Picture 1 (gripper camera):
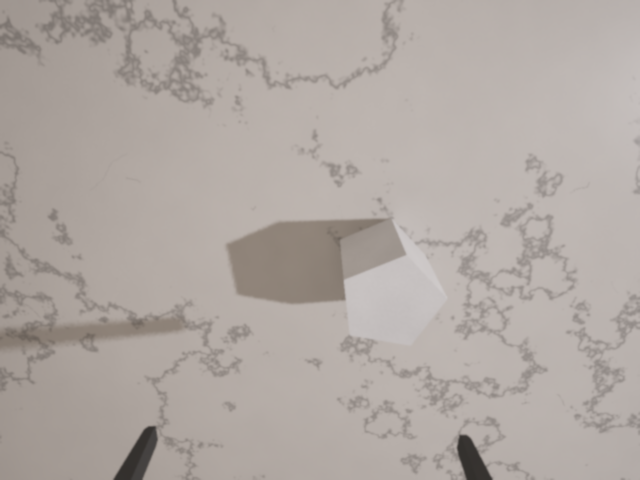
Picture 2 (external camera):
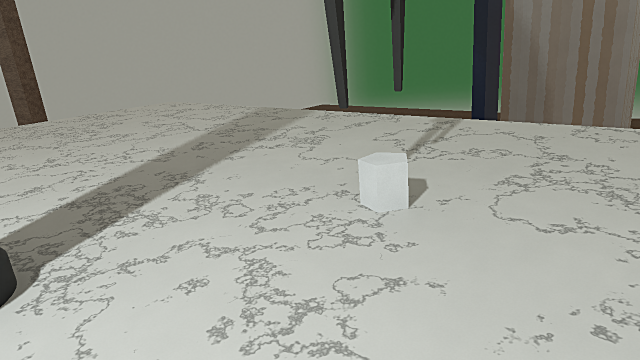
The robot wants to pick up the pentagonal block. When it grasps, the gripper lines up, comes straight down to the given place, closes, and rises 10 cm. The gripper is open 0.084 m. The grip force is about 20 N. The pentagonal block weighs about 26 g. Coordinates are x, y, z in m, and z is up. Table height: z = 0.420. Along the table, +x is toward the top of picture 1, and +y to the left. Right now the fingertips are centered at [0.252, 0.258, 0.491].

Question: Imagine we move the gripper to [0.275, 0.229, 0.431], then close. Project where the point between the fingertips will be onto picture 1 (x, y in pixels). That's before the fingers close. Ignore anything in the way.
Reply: [388, 265]

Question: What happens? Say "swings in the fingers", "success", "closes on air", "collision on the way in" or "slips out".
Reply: success

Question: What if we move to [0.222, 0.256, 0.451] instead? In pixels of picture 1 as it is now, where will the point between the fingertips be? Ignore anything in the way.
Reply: [317, 408]

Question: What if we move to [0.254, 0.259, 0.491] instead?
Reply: [305, 430]

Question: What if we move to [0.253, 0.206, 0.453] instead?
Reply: [457, 346]

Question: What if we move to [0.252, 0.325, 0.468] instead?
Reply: [107, 377]

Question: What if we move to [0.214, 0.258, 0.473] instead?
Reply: [310, 472]

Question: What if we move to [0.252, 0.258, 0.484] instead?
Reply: [308, 415]

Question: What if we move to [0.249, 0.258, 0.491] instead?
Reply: [308, 444]

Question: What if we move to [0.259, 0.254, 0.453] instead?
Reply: [322, 333]
